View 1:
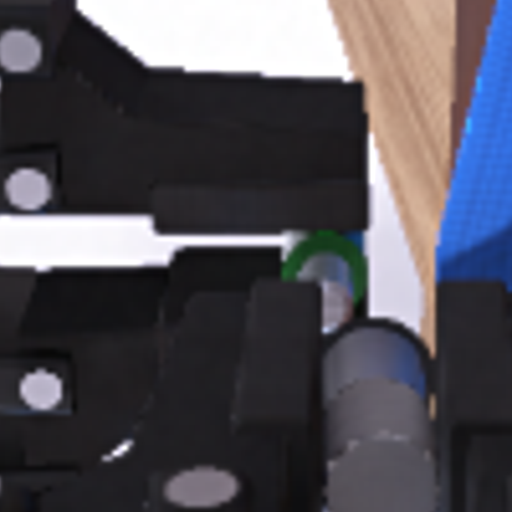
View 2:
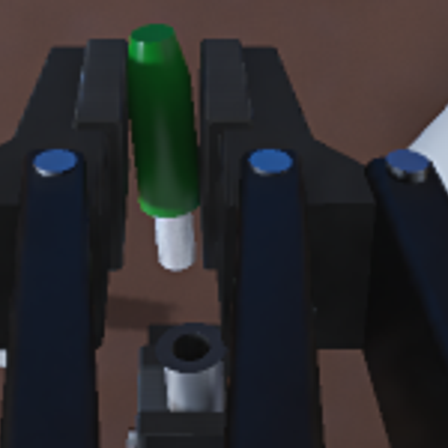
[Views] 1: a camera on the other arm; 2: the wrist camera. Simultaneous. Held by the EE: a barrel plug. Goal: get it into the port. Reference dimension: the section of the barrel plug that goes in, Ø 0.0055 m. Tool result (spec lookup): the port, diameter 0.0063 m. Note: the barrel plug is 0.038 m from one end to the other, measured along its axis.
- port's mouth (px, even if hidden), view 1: (372, 376)
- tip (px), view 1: (326, 308)
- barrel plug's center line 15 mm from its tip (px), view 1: (325, 263)
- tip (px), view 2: (178, 262)
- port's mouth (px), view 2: (191, 347)
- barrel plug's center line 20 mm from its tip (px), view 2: (165, 145)
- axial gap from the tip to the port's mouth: 19.4 mm
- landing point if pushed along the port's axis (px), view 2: (190, 365)
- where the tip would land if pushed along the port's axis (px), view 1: (327, 379)
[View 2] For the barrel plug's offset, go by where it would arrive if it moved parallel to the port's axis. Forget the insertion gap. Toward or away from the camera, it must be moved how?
Away from the camera
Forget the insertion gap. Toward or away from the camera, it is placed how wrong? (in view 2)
Too much toward the camera
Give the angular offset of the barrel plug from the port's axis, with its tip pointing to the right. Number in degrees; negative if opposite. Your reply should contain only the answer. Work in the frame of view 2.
0
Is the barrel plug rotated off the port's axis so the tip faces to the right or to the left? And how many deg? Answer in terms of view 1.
0°
